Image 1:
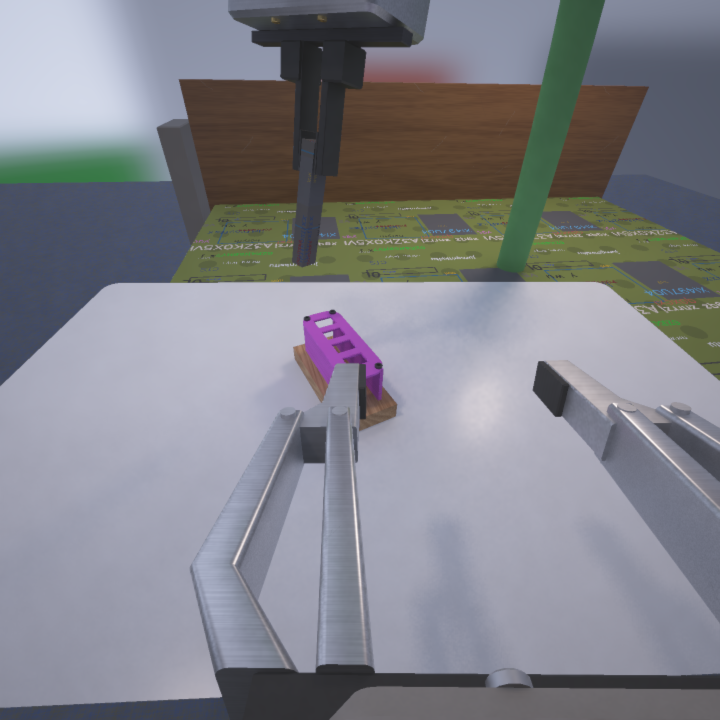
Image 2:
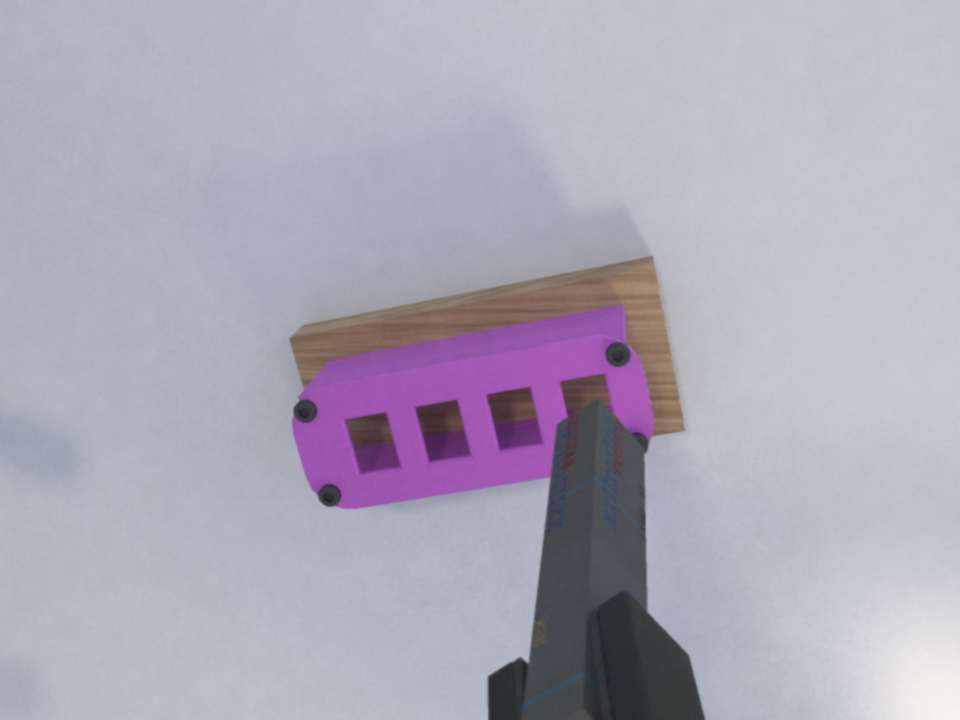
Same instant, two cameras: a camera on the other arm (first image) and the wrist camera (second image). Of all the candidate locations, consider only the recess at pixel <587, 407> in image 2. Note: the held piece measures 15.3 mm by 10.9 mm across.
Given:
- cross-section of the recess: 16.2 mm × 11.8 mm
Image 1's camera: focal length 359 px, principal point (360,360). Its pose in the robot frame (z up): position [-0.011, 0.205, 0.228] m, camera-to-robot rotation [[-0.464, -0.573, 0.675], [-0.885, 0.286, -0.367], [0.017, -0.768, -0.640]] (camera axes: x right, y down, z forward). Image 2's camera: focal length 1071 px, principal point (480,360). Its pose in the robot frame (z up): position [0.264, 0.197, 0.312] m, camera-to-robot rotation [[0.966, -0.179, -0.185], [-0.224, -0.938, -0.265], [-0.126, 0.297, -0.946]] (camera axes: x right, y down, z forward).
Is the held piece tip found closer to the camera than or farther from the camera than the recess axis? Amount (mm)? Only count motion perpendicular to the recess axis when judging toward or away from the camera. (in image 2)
14 mm closer

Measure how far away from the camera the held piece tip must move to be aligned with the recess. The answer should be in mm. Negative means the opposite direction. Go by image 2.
14

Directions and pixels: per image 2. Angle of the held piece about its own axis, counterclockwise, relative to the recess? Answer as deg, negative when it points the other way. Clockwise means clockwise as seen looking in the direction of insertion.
26

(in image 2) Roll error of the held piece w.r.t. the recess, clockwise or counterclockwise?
Counterclockwise

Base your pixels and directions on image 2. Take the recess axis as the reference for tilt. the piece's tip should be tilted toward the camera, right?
no
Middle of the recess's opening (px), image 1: (324,321)
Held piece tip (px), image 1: (303,262)
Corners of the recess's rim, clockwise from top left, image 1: (313,320), (330,316), (336,322), (319,327)
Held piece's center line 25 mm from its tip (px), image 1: (307,231)
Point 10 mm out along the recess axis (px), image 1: (324,312)
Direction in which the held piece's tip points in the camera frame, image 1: [-0.19, 0.78, 0.59]
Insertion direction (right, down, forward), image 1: [-0.02, 0.77, 0.64]
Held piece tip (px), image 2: (600,436)
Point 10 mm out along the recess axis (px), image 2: (586,420)
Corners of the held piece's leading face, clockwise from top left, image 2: (556,423), (598,396), (644,448), (602,474)
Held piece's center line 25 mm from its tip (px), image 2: (597,507)
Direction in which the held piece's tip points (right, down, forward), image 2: [0.12, -0.46, 0.88]
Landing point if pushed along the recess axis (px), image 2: (604,357)
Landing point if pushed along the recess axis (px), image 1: (308,321)

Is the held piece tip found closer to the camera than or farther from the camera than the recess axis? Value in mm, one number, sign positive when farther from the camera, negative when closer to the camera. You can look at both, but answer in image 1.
2

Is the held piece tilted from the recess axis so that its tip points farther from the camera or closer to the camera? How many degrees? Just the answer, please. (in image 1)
1 deg closer
